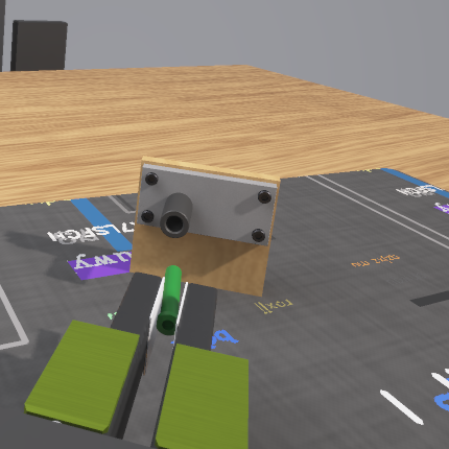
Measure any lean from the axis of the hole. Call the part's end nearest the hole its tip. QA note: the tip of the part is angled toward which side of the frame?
Left

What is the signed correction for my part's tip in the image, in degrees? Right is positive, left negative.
3°

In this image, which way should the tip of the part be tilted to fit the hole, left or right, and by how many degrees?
Right, 3 degrees

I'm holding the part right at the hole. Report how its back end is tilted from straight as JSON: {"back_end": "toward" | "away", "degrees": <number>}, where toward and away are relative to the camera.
{"back_end": "away", "degrees": 5}

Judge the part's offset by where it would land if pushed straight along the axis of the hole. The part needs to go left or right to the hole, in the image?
Left

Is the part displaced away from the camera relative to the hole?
Yes

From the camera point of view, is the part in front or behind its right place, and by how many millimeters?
Behind, 1.1 mm

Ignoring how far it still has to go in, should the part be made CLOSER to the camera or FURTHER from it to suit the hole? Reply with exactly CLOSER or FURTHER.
CLOSER
